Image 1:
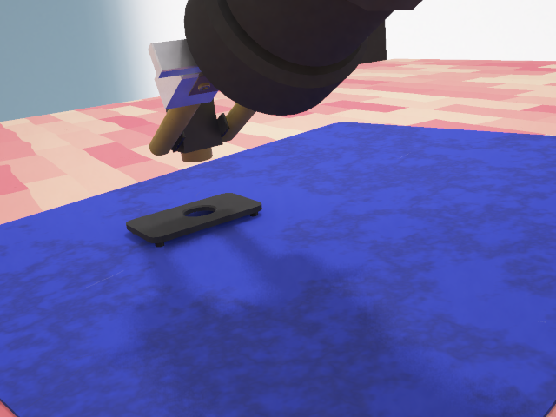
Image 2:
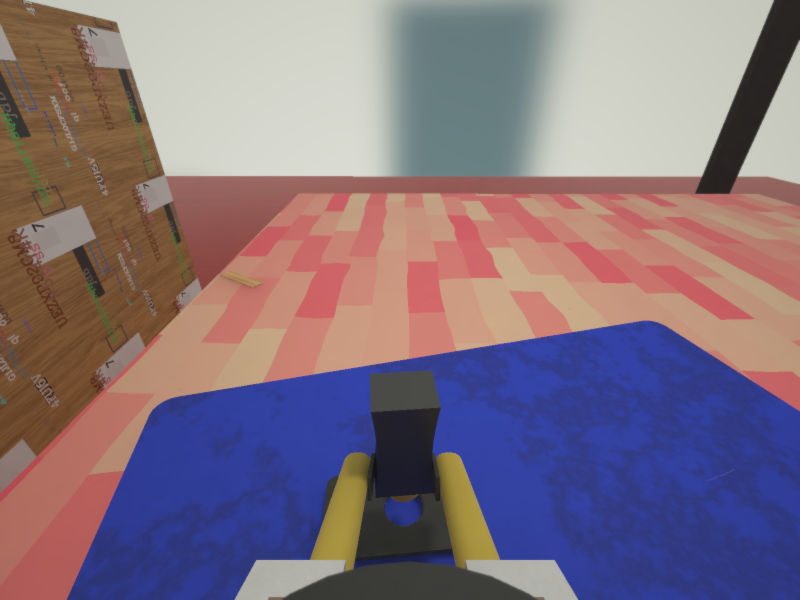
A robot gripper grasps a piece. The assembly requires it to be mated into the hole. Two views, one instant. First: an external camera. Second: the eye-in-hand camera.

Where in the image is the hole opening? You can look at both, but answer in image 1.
(199, 210)

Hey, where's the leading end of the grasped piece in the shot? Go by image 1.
(197, 158)

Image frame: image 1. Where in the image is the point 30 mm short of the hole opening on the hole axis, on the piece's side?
(192, 162)

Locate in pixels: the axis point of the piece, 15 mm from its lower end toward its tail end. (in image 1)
(193, 132)

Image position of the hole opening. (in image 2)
(403, 504)

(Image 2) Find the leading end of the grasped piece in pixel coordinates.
(402, 483)

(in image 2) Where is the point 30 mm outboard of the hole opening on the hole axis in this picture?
(403, 468)

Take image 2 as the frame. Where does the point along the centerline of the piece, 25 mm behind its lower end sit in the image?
(403, 446)

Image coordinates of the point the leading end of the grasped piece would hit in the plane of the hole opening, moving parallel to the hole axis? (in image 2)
(402, 524)

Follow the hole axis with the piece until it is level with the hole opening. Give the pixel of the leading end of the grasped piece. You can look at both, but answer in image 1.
(205, 214)

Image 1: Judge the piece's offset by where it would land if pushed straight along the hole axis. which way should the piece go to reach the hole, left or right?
left

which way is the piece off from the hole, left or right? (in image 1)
right

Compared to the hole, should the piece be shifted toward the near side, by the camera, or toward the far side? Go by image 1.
Toward the far side, 9.4 mm.

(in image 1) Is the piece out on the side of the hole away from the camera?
No
